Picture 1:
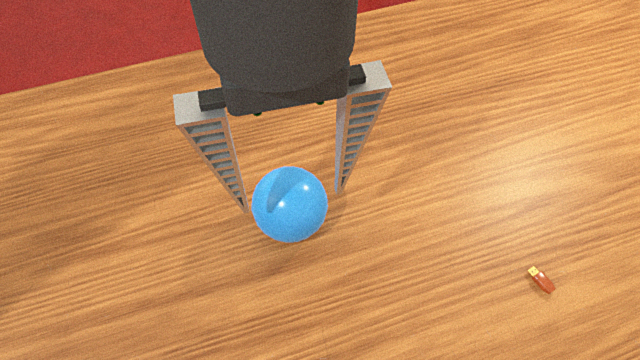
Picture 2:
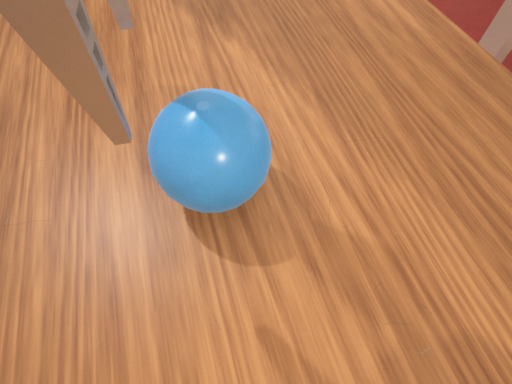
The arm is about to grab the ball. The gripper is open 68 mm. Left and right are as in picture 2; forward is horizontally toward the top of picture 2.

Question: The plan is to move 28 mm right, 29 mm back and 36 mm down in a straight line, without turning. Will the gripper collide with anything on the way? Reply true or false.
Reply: true
